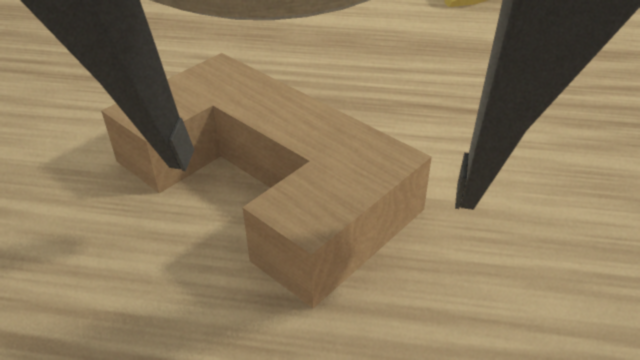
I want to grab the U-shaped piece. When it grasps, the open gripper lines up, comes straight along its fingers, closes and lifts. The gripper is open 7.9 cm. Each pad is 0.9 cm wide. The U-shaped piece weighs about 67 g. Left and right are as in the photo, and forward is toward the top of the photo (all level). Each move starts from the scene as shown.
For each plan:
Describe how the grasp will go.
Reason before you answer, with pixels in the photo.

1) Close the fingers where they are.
Open fingertips: [190, 160] and [455, 196]
Their height above the table: 3.3 cm
Way in: clear.
Between the pads: nothing. They close 0.8 cm short of it.
Answer: The fingers miss it, and close on air.

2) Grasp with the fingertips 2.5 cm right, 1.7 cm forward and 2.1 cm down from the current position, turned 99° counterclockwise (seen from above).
Open fingertips: [396, 285] and [389, 124]
Their height above the table: 1.2 cm
Way in: clear.
The fingers overlap it by 1.4 cm from their tips.
They meet a corner or a slope.
That's too steep for friction to hold.
Answer: It slips out as the fingers close.

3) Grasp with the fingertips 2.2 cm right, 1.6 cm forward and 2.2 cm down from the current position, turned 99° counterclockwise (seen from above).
Open fingertips: [385, 288] and [381, 127]
Their height above the table: 1.1 cm
Way in: clear.
The fingers overlap it by 1.5 cm from their tips.
They meet a corner or a slope.
That's too steep for friction to hold.
Answer: It slips out as the fingers close.

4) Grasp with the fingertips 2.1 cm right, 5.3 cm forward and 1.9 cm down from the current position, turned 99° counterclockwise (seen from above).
Open fingertips: [375, 194] and [374, 70]
Their height above the table: 1.4 cm
Way in: a finger hits the U-shaped piece at [397, 173].
Answer: A finger hits the U-shaped piece on the way in.

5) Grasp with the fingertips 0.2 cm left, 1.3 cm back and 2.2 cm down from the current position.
Open fingertips: [188, 242] and [445, 283]
Their height above the table: 1.1 cm
Way in: clear.
The fingers overlap it by 1.5 cm from their tips.
They meet a corner or a slope.
That's too steep for friction to hold.
Answer: It slips out as the fingers close.
